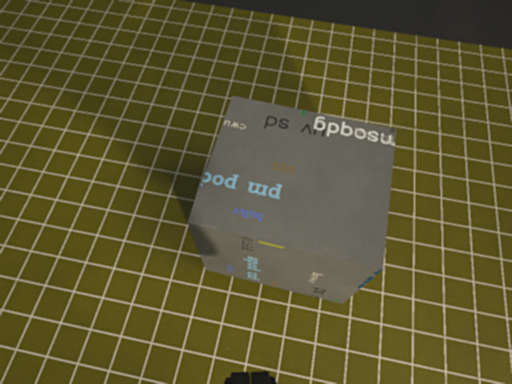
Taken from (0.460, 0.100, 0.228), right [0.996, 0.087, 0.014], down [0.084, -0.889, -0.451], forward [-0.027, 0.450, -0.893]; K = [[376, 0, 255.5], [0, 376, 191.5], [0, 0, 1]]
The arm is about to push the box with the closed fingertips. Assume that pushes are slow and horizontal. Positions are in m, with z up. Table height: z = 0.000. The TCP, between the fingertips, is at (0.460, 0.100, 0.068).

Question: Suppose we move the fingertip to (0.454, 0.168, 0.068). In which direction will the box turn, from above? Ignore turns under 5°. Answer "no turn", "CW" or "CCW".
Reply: CW

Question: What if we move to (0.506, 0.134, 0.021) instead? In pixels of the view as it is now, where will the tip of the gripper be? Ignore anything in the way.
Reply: (343, 319)
